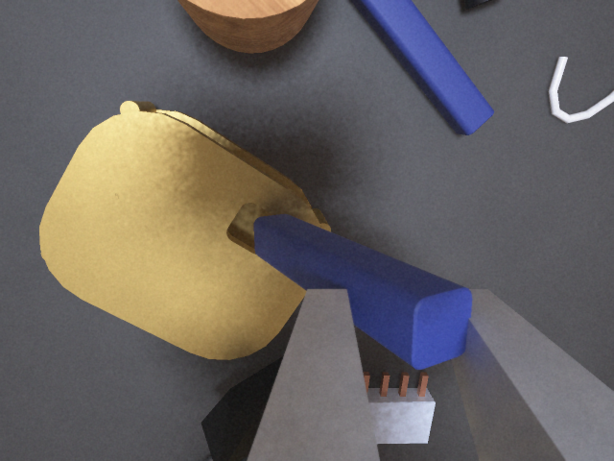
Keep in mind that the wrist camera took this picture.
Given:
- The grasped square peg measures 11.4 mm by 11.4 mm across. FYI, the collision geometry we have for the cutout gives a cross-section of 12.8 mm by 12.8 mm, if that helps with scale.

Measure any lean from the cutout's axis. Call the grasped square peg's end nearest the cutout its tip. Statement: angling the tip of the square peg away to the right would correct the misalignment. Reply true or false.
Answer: true
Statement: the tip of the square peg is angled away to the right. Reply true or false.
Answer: false
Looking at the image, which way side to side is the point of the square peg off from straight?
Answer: Left
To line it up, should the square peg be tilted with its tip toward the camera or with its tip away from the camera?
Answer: Tilt it 3° with its tip toward the camera.
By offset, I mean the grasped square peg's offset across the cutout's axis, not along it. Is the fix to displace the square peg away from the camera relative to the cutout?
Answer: No
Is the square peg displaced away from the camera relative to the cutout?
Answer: Yes
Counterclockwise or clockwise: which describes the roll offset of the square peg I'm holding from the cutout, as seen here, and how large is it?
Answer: Counterclockwise, 34°.
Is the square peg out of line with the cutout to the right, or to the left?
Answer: right
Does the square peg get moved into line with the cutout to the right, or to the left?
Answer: left
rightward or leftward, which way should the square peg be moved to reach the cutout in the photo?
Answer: leftward
